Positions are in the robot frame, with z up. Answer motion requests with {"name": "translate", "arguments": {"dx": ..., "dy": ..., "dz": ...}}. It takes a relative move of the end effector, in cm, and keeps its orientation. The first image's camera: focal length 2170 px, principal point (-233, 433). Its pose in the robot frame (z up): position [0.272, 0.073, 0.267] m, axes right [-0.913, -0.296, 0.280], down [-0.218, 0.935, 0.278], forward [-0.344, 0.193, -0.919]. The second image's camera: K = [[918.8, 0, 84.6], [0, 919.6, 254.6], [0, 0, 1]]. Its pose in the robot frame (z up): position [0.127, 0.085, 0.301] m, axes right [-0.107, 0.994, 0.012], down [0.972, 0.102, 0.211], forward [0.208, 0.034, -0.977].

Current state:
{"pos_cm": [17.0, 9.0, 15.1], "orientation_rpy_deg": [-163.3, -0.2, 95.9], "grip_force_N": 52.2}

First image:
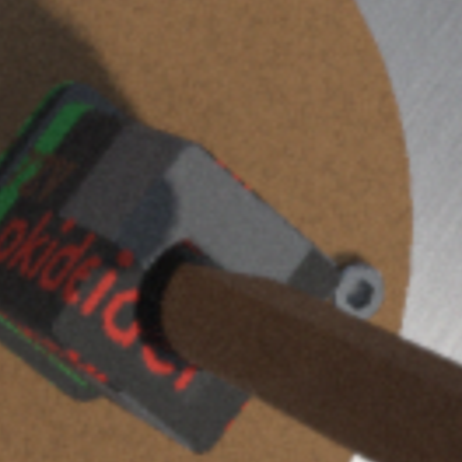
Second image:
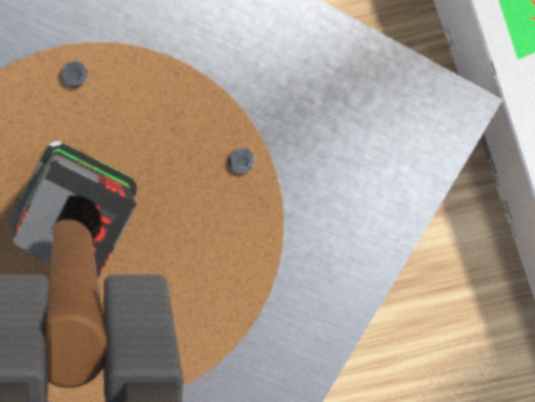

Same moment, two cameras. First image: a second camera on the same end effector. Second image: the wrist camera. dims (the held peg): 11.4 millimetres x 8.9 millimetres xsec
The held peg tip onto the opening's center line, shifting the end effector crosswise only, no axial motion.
{"name": "translate", "arguments": {"dx": -0.3, "dy": 0.1, "dz": 0.0}}
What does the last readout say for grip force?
52.2 N
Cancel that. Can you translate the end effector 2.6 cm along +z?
{"name": "translate", "arguments": {"dx": 0.0, "dy": 0.0, "dz": 2.6}}
